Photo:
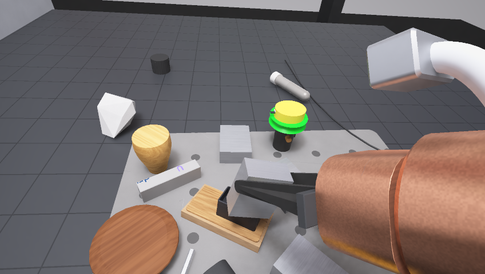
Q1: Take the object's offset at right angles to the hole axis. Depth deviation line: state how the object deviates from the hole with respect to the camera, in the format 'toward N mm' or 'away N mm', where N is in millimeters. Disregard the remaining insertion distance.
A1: toward 12.9 mm
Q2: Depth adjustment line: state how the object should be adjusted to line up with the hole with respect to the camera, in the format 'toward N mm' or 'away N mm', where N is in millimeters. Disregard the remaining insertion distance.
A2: away 12.9 mm
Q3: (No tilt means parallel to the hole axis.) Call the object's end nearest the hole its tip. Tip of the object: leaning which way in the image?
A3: Left
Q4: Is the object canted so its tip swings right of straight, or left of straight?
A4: Left
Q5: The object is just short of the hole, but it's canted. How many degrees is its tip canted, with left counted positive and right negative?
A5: +10.7°
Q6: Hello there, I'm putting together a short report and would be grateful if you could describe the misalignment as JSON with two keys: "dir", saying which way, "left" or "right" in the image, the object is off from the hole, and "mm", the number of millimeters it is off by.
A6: {"dir": "right", "mm": 7.0}
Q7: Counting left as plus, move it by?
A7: 7.0 mm
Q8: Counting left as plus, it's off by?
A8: -7.0 mm
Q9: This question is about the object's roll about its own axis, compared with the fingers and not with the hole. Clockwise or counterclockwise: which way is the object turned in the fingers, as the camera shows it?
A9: clockwise
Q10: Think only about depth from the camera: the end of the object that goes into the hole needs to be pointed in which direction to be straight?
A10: Toward the camera
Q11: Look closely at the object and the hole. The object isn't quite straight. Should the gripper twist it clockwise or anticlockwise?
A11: clockwise
